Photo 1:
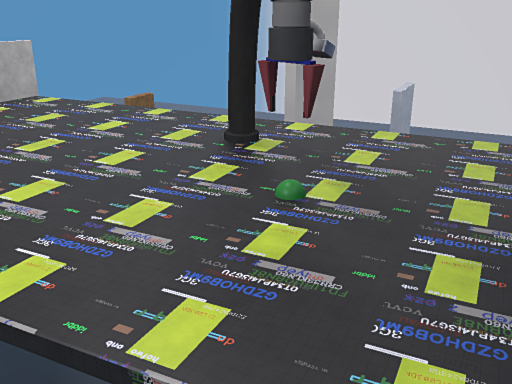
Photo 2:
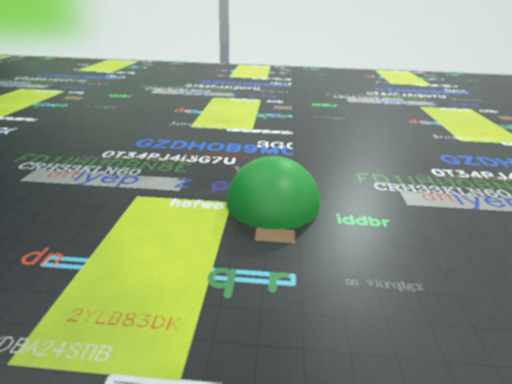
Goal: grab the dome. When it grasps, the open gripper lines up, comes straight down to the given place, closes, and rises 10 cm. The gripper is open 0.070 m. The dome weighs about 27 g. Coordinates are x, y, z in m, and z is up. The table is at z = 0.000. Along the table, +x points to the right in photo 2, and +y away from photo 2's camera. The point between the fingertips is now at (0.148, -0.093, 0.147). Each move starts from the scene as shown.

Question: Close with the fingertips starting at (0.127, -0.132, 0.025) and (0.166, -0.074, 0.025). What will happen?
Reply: It slips out as the fingers close.

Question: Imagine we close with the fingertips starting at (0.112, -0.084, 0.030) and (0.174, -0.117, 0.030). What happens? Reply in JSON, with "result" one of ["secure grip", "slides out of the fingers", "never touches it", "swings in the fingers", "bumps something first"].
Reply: {"result": "never touches it"}

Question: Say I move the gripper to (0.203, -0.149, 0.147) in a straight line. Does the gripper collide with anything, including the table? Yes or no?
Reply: No
